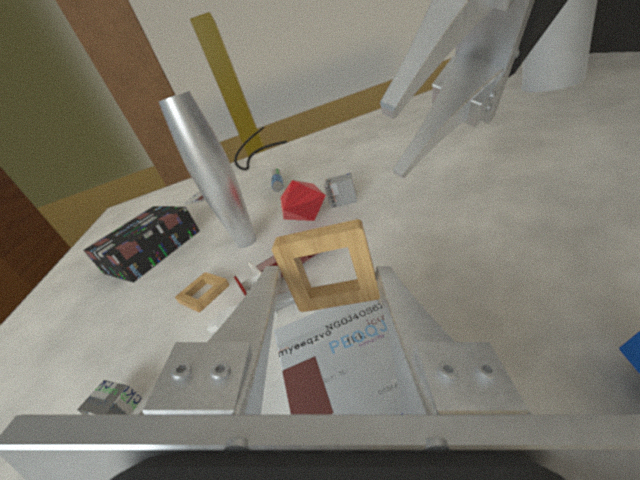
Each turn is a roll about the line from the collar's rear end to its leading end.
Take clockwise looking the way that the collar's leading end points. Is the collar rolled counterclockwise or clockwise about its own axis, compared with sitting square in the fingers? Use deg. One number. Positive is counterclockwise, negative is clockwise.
17
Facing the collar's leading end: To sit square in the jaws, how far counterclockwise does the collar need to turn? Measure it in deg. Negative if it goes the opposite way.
17
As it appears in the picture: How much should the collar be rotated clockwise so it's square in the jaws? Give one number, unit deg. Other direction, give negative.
17
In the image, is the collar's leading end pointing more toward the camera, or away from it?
Away
